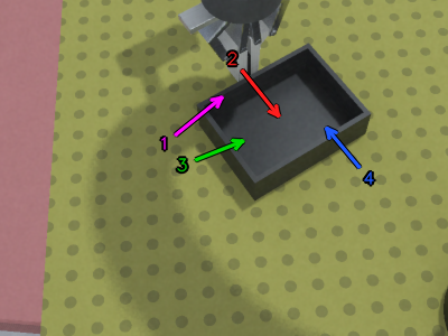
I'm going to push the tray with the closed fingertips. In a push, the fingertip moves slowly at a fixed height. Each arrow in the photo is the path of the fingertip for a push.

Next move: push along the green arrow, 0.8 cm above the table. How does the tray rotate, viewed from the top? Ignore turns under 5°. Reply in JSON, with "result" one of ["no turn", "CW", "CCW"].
{"result": "no turn"}
